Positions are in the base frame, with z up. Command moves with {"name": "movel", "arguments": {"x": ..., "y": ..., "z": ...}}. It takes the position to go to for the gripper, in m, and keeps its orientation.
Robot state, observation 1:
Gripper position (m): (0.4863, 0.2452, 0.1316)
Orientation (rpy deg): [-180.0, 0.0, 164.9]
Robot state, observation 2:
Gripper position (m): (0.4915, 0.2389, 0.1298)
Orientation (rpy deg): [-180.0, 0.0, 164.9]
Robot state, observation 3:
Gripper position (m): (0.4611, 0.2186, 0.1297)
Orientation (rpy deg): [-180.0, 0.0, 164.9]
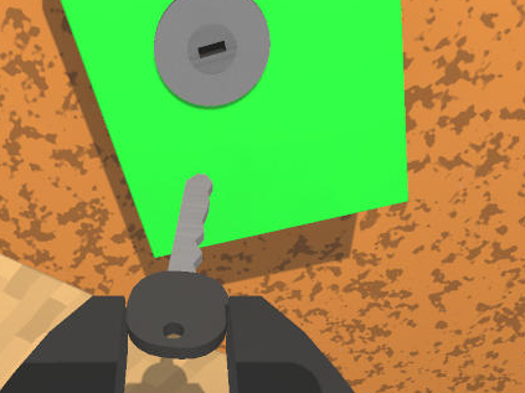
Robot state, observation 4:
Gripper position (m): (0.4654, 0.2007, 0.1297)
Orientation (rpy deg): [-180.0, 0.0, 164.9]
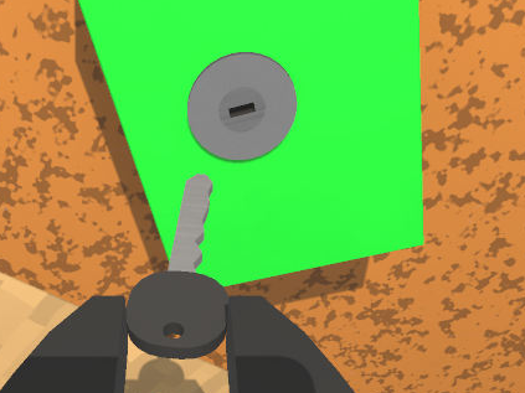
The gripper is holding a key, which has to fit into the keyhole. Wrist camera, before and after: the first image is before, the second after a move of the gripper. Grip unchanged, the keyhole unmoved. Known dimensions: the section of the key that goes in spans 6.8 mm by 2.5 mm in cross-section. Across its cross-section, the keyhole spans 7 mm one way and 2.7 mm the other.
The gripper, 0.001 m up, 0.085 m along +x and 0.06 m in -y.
{"name": "movel", "arguments": {"x": 0.5504, "y": 0.1407, "z": 0.1307}}
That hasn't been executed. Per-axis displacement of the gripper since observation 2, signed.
(-0.0261, -0.0382, -0.0001)
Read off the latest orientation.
[-180.0, 0.0, 164.9]
